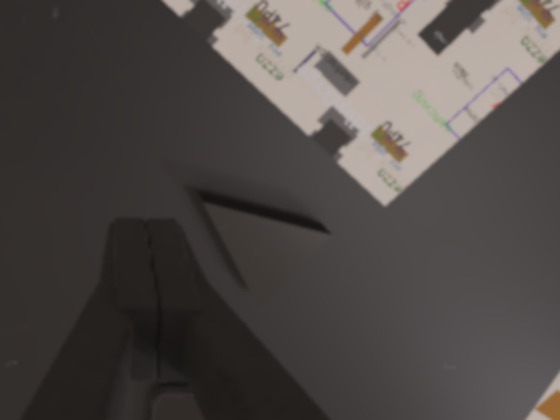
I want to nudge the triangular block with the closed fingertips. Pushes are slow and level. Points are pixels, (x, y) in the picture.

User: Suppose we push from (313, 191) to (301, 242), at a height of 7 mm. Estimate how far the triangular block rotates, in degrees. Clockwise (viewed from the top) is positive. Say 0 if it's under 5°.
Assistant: 31
